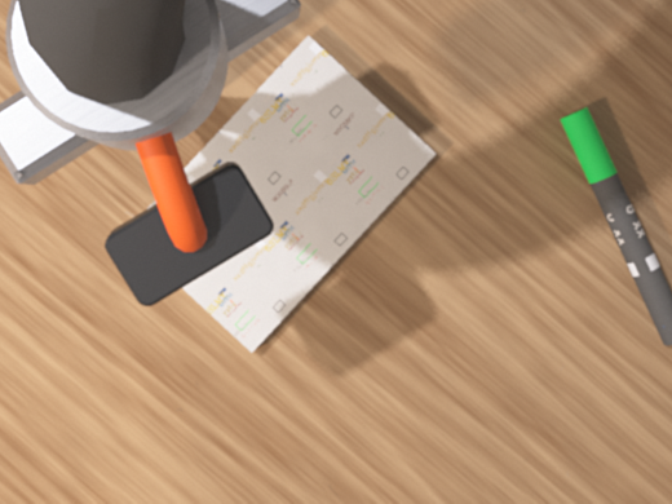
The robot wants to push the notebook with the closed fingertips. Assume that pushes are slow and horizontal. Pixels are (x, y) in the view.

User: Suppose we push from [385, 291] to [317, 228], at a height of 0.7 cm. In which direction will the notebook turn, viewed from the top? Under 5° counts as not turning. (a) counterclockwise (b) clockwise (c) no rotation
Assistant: c
